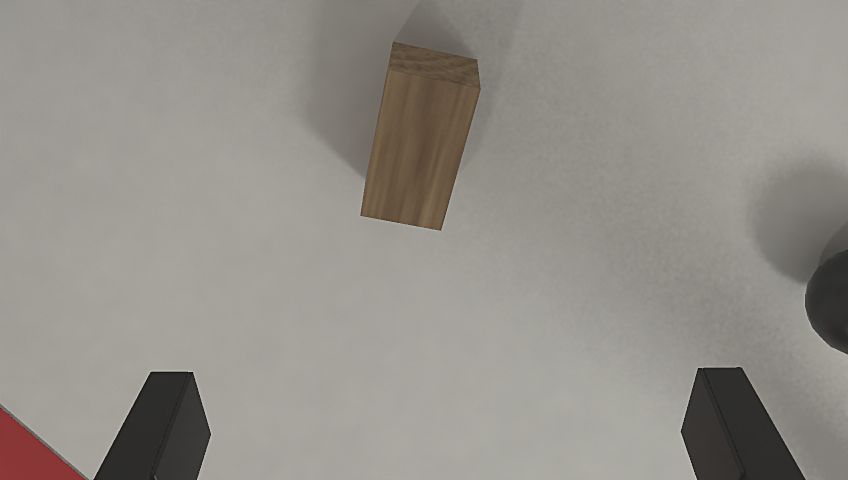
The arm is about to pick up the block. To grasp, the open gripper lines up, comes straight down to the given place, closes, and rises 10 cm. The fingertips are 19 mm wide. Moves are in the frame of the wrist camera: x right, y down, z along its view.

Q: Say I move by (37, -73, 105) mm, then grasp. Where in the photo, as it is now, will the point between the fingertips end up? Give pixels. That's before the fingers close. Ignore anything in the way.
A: (540, 127)

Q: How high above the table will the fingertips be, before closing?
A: 9 mm

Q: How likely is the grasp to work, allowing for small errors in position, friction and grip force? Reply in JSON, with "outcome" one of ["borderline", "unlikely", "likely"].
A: {"outcome": "unlikely"}

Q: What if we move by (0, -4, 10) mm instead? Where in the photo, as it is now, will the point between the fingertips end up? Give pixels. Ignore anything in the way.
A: (444, 375)
